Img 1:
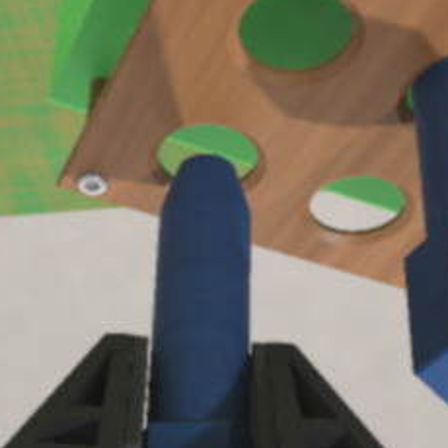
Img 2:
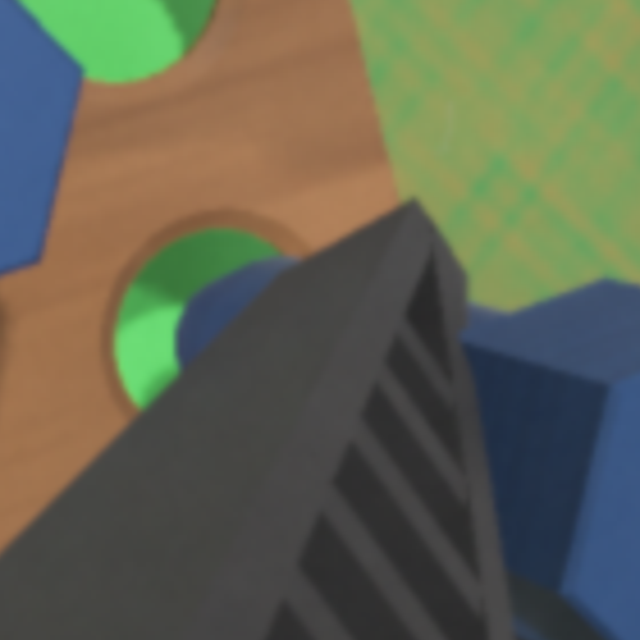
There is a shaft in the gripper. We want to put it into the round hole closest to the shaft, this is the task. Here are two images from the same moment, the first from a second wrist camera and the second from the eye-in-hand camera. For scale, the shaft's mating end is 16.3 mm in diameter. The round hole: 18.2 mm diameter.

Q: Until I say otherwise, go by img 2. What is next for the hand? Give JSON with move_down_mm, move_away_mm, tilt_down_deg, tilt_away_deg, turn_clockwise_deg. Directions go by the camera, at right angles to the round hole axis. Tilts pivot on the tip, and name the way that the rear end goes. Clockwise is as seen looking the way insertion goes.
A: {"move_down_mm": 0.0, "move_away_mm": -0.1, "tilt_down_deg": 0, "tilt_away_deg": 0, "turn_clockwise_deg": 0}
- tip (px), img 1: (206, 173)
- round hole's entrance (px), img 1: (207, 164)
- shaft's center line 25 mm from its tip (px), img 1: (202, 287)
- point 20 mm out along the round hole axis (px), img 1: (204, 253)
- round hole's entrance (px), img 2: (223, 337)
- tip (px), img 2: (233, 340)
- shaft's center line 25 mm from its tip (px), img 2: (359, 385)
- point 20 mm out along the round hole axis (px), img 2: (320, 371)
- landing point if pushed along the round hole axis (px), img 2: (224, 337)
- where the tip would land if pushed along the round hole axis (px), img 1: (207, 164)
